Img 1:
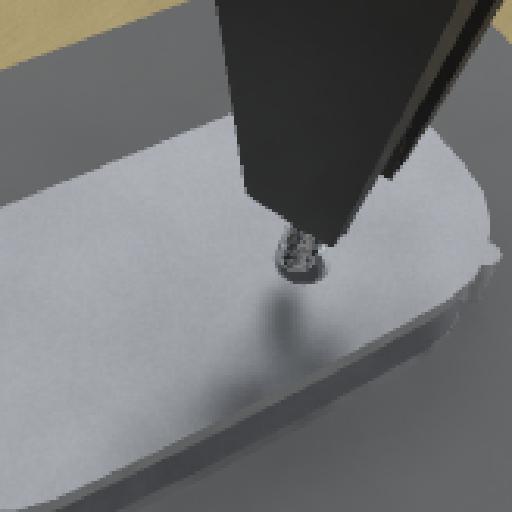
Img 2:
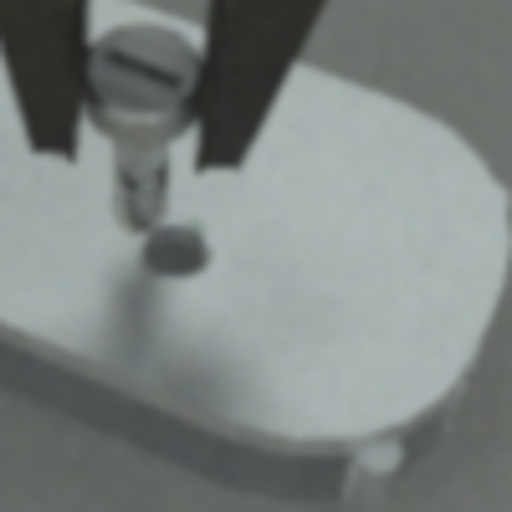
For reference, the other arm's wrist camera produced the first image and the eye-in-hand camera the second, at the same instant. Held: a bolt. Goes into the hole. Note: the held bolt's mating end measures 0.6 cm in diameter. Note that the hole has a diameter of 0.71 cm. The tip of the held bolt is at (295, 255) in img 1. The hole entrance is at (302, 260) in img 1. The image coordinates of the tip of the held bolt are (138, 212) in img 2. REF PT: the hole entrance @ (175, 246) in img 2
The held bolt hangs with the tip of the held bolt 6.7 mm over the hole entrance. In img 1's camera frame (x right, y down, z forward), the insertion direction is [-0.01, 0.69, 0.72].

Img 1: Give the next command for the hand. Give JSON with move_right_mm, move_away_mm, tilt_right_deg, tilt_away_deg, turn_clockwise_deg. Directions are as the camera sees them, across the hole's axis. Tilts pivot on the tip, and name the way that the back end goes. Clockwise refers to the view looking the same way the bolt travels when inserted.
{"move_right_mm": 1.2, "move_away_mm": 4.0, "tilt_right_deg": -6, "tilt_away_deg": 2, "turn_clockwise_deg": 0}
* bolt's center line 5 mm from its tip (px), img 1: (302, 238)
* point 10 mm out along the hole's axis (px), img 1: (311, 223)
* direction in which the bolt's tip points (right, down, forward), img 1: [-0.09, 0.64, 0.76]
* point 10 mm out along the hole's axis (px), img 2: (178, 193)
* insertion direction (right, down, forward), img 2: [-0.02, 0.61, 0.79]
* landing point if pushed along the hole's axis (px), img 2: (138, 247)
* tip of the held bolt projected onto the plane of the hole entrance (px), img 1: (289, 280)
